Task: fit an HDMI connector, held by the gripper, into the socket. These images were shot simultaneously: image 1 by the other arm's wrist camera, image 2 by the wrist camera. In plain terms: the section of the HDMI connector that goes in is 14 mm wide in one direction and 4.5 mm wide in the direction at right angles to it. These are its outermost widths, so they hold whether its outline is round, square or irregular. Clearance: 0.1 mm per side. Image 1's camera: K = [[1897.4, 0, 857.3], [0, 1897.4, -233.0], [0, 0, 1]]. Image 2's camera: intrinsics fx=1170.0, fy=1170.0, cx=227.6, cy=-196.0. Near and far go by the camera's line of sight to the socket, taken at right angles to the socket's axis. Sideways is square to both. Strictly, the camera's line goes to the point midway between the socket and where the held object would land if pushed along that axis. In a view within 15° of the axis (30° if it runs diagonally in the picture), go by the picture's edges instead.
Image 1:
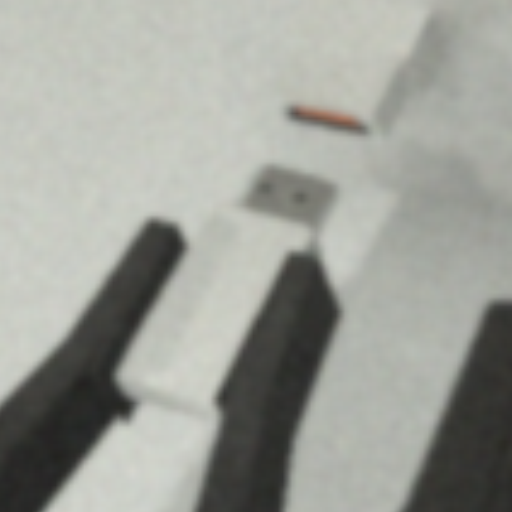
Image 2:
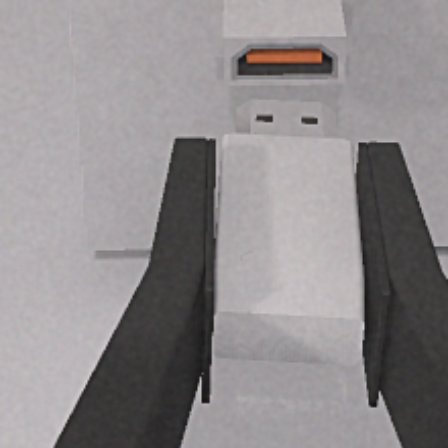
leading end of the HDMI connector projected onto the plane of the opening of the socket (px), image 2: (282,68)
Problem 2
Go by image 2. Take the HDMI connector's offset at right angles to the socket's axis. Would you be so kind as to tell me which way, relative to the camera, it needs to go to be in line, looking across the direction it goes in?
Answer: Toward the camera
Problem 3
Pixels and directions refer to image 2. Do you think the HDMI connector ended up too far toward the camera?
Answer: No
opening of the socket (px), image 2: (284,61)
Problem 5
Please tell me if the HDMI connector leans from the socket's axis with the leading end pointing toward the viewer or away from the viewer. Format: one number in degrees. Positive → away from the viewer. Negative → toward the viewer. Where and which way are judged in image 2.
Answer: -0.6
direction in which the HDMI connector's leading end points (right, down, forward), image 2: [0.04, -0.41, 0.91]
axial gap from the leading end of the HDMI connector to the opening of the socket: 10 mm
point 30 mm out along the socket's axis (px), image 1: (240,283)
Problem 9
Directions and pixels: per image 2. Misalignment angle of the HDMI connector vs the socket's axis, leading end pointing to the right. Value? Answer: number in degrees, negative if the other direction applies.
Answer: 2.3
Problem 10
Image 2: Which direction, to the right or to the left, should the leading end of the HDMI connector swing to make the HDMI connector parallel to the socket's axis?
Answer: left
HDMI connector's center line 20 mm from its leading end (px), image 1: (235,288)
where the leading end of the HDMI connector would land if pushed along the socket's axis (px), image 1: (326,123)
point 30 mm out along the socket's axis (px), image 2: (295,205)
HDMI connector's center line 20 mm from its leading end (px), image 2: (286,216)
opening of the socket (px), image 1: (326,119)
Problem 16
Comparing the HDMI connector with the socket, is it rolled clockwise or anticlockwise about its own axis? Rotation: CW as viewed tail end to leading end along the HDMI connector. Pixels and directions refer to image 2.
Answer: clockwise
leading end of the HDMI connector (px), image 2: (285,112)
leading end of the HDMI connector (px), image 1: (298,177)
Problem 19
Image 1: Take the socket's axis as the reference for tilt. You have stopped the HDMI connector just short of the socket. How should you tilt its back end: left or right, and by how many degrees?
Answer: Right, 1.6°
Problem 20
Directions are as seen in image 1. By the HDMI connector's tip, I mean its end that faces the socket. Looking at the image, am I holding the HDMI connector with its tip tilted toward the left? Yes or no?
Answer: No
